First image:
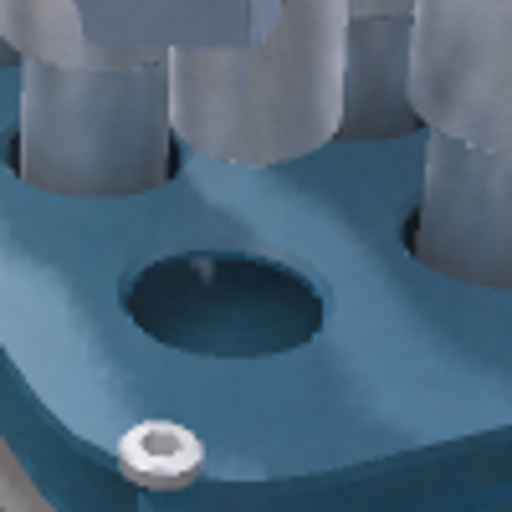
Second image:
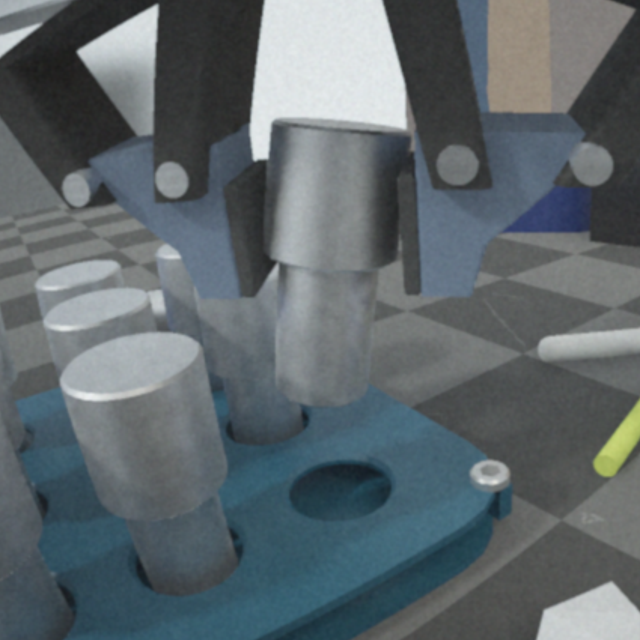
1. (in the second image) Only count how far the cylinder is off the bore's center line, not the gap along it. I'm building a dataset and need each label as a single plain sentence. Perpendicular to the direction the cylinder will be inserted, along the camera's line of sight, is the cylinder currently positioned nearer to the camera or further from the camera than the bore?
It is positioned further from the camera.

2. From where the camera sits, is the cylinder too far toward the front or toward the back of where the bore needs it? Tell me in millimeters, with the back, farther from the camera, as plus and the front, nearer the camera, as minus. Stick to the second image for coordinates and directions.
+1.5 mm

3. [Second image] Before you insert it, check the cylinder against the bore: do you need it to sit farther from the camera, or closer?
Closer

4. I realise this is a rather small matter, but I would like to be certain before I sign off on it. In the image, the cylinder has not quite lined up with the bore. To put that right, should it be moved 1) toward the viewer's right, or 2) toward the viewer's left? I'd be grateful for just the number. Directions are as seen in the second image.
1

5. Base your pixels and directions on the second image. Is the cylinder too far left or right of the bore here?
left

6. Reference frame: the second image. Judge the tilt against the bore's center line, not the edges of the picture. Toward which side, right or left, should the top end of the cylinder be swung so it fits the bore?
left
